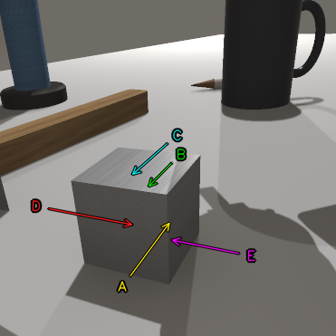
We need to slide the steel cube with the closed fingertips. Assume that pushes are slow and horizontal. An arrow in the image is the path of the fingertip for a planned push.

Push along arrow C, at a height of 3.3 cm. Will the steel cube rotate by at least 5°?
Yes.
